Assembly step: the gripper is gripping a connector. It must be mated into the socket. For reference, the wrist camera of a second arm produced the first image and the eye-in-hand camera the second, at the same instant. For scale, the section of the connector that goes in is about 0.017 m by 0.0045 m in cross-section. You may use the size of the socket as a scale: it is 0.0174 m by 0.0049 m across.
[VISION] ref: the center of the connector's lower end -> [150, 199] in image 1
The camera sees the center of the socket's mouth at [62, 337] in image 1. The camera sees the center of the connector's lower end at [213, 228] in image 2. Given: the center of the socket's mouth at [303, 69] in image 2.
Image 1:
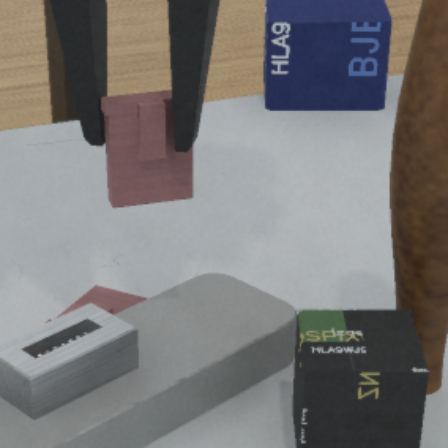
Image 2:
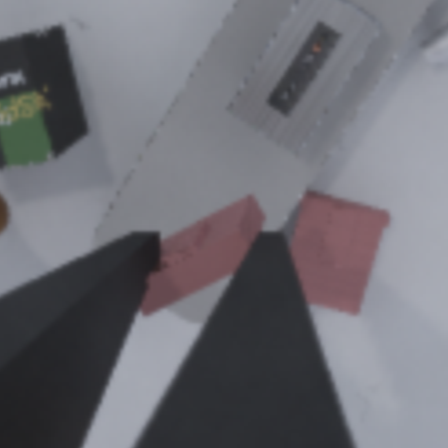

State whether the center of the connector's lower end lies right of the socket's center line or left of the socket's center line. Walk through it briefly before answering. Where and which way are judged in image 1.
Leading end at [150, 199], socket at [62, 337]
Gap along the axis ≈ 21.9 mm
Pushed straight in, it lands at [152, 292]
Its miss has a component of 92.6 px right
Scale that way ≈ 4.76 px/mm
Offset = 92.6 / 4.76 = 19.5 mm
=> right

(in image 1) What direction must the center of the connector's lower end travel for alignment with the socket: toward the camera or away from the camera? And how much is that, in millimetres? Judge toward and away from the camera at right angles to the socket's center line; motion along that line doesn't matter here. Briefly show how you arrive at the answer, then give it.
Leading end at [150, 199], socket at [62, 337]
Gap along the axis ≈ 21.9 mm
Pushed straight in, it lands at [152, 292]
Its miss has a component of 41.1 px away from the camera
Scale that way ≈ 2.39 px/mm
Offset = 41.1 / 2.39 = 17.2 mm
=> 17.2 mm toward

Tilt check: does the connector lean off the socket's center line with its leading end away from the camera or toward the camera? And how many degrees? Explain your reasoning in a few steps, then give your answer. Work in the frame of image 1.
If it were straight, the connector would be seen about 66° from end-on
It's seen about 66° from end-on
Its rear end leans 66 - 66 = 0°
=> 0 deg

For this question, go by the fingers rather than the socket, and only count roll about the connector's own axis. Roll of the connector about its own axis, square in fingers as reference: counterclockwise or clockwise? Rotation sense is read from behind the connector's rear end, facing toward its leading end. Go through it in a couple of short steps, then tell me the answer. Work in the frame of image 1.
Across its leading end, its midline runs from [110, 204] to [190, 194]
Square in the fingers, that would run from [111, 196] to [190, 202]
So it's rolled about 28° counterclockwise
=> counterclockwise

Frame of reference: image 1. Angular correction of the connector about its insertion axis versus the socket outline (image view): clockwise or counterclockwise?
counterclockwise

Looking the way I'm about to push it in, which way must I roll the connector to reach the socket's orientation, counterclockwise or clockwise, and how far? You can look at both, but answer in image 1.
Counterclockwise, 29°.
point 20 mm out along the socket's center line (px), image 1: [55, 249]
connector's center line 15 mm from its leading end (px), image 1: [148, 130]
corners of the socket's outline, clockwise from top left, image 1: [20, 349], [87, 318], [102, 327], [35, 358]
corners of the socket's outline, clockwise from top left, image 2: [319, 19], [342, 35], [288, 117], [265, 102]
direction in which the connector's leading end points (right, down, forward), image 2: [0.00, -0.23, 0.97]
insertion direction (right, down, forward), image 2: [0.00, -0.23, 0.97]
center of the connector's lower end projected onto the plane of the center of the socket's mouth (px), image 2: [231, 192]
